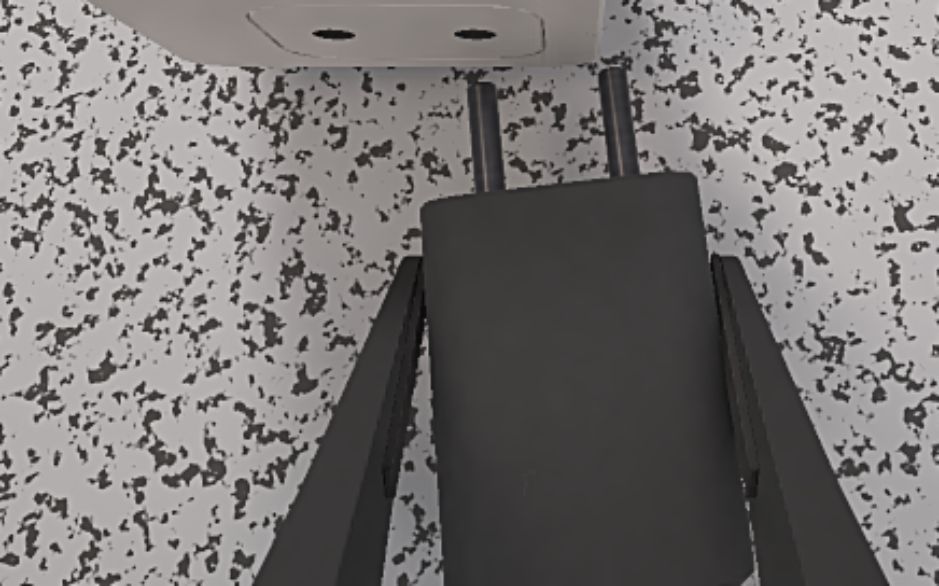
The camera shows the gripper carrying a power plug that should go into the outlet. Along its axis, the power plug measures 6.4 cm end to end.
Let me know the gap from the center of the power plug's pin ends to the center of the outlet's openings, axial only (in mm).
3 mm
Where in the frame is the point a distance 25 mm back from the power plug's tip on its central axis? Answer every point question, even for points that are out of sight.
(565, 255)
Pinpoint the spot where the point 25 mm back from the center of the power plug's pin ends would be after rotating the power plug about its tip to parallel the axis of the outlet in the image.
(545, 256)
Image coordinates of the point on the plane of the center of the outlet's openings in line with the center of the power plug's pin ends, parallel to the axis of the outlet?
(546, 55)
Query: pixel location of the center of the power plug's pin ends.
(546, 76)
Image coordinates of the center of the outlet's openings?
(404, 34)
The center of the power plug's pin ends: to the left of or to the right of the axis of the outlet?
Right
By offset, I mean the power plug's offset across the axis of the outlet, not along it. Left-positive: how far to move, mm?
20 mm
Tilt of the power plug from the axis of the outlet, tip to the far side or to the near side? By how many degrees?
Far side, 1°
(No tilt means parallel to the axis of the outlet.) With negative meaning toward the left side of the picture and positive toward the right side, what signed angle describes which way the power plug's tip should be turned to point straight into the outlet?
+6°
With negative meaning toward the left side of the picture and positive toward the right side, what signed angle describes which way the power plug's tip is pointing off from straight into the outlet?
-6°
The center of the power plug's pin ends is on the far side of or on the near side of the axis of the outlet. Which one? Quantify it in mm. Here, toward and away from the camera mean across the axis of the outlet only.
Far side, 11 mm
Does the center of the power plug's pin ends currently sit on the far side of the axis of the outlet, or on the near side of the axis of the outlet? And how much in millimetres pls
Far side, 11 mm
